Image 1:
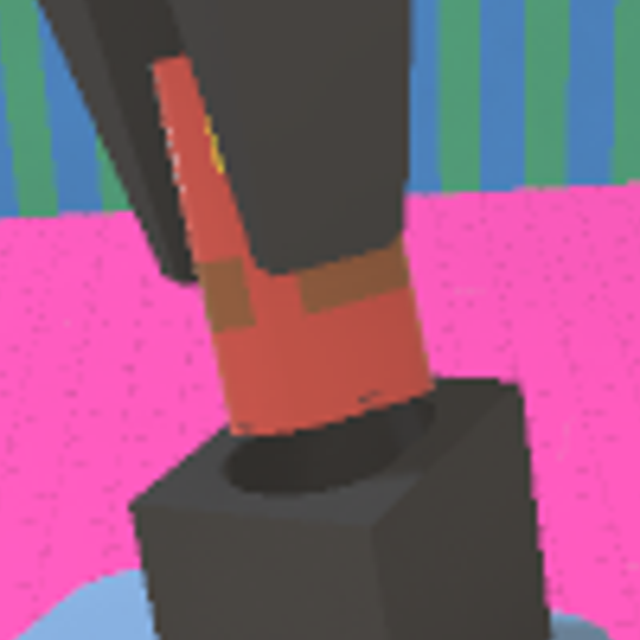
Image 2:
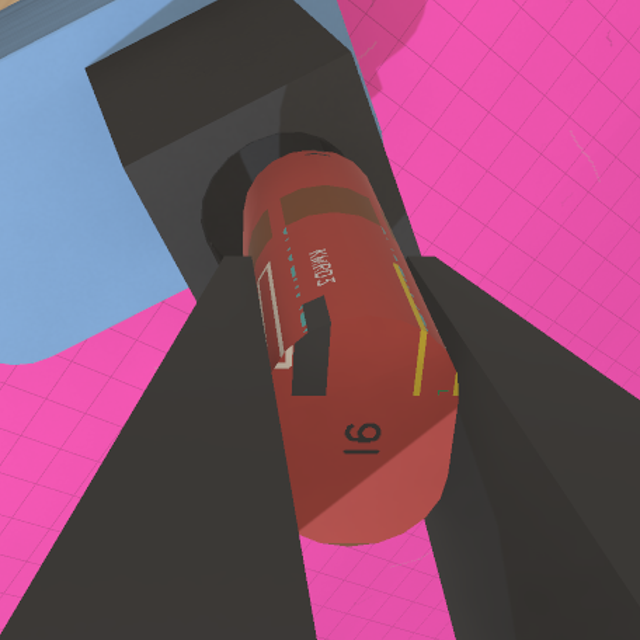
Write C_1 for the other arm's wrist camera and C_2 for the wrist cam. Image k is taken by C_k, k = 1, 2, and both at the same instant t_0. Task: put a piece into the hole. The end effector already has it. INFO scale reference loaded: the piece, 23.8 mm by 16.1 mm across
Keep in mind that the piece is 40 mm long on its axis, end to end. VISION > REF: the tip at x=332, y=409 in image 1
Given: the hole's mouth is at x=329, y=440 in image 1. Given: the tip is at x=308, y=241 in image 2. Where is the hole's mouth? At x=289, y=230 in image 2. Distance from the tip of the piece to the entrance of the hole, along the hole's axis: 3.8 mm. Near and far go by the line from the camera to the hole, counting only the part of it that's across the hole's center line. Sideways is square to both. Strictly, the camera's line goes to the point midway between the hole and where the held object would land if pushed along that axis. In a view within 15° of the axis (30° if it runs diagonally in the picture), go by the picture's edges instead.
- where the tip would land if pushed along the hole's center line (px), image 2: x=298, y=226

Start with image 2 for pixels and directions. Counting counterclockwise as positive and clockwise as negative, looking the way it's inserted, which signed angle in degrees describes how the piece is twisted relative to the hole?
-24°

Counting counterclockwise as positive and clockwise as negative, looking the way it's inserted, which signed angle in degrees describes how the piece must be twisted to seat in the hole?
24°
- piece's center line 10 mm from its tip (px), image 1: x=314, y=319

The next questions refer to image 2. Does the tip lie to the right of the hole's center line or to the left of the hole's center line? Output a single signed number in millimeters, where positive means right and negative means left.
1

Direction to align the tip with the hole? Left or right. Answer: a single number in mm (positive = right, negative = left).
-1

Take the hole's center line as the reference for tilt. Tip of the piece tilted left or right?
Right

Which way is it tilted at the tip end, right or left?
right
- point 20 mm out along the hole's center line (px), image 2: x=347, y=319
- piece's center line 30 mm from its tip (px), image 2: x=341, y=374
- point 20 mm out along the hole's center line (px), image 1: x=301, y=269
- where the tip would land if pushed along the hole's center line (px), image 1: x=337, y=441

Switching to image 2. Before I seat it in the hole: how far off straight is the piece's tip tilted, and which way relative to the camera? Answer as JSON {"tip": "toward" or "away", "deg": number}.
{"tip": "away", "deg": 12}

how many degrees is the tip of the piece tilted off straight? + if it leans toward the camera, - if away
-12°

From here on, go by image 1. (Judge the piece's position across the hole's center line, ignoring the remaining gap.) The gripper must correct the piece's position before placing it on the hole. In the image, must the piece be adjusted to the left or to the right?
To the left

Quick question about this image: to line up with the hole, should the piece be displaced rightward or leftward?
It should be displaced leftward.

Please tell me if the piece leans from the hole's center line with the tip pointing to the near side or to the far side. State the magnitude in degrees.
near side, 15 deg

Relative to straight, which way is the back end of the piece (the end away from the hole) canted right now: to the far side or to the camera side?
Far side

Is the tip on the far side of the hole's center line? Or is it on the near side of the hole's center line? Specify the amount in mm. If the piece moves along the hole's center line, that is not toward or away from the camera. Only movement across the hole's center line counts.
near side, 1 mm

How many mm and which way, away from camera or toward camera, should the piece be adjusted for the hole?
1 mm away from the camera.
